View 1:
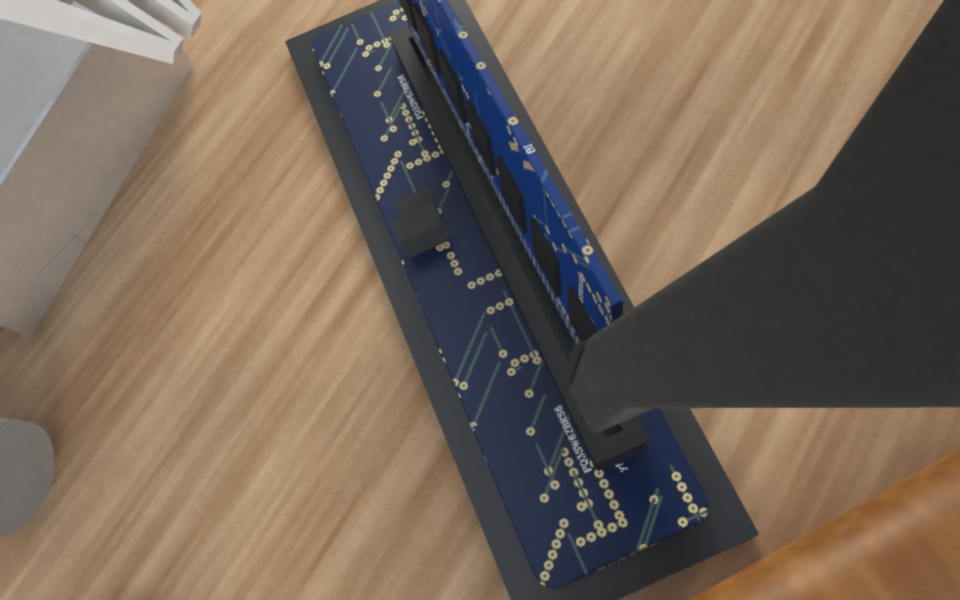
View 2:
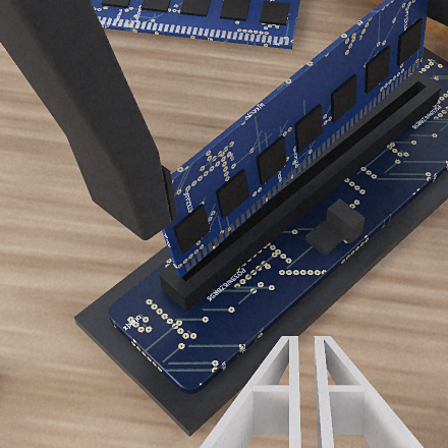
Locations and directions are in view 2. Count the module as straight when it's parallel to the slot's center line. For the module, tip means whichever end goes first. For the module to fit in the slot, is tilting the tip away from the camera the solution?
No

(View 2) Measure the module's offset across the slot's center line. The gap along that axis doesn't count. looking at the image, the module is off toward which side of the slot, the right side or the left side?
the left side

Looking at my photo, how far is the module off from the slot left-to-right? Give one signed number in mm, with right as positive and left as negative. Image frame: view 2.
-1 mm

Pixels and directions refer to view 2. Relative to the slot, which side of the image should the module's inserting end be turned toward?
Left

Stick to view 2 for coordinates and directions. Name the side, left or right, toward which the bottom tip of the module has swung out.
right

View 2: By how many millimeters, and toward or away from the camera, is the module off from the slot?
1 mm toward the camera.
